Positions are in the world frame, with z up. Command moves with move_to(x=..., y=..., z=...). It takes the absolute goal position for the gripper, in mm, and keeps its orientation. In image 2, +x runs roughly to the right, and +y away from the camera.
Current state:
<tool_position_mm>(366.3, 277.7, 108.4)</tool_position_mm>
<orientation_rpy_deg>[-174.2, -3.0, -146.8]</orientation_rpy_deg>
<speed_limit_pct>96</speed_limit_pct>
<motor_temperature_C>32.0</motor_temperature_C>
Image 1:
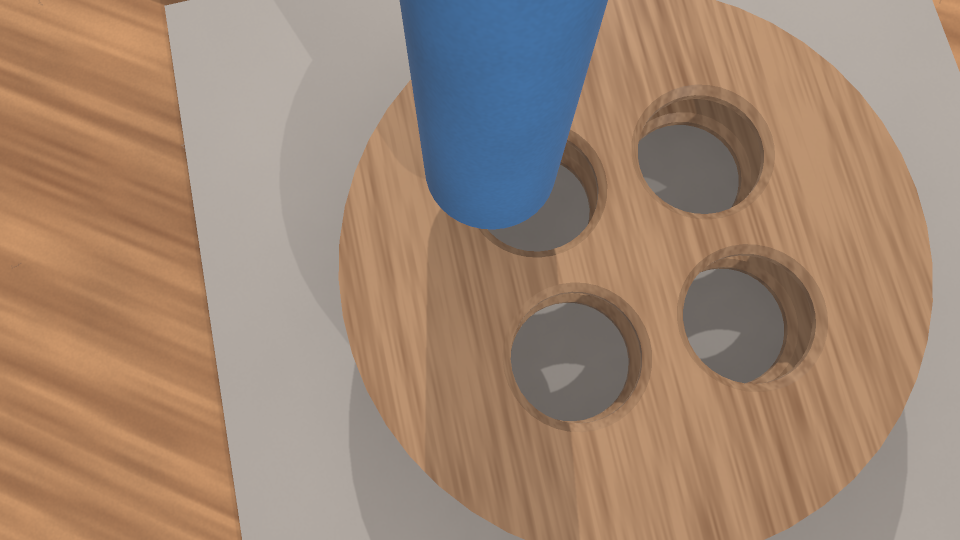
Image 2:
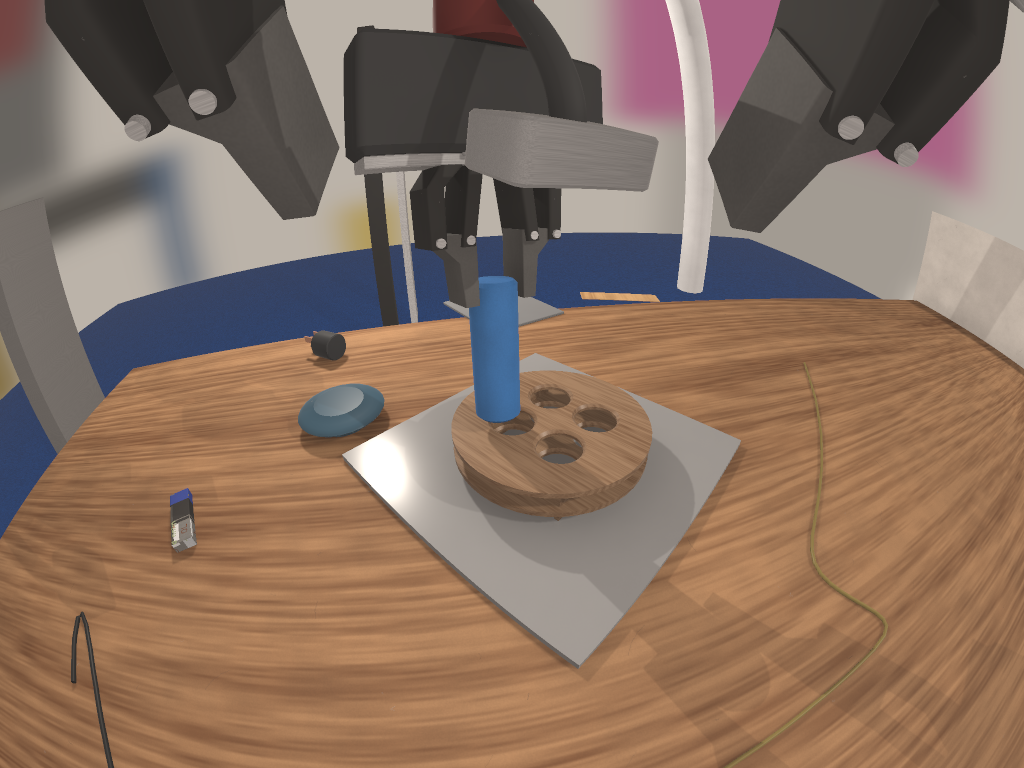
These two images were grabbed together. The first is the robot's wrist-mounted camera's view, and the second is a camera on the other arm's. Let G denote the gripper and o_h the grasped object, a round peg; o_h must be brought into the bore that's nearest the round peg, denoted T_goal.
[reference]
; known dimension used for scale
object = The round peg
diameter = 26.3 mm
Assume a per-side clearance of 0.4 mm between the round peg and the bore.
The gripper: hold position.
move_to(x=366.3, y=277.7, z=108.4)
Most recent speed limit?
96%
